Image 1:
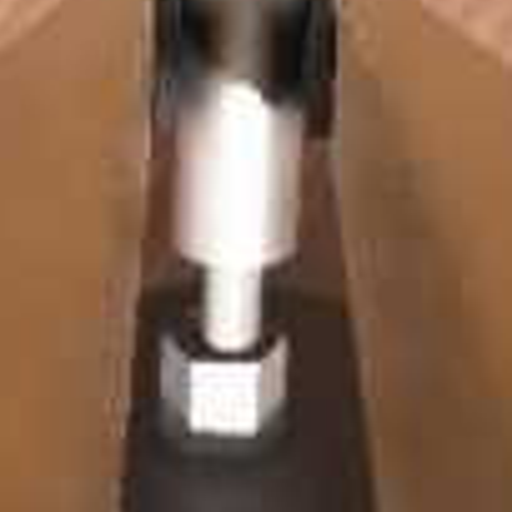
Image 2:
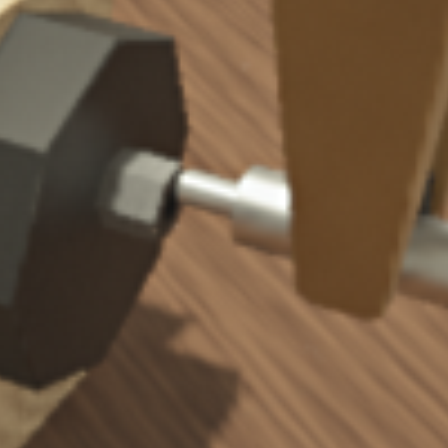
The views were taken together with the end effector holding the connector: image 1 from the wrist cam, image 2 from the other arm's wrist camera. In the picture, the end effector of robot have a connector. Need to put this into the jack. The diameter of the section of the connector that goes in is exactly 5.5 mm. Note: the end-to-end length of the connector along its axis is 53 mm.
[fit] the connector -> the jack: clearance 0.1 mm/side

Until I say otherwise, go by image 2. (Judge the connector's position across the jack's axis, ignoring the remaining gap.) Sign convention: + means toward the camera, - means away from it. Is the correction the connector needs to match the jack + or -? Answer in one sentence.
The correction is -.
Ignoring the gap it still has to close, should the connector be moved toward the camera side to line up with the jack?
No
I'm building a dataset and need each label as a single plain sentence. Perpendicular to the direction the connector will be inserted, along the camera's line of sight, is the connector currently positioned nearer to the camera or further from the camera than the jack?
It is positioned nearer to the camera.
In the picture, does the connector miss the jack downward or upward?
It misses upward in the picture.
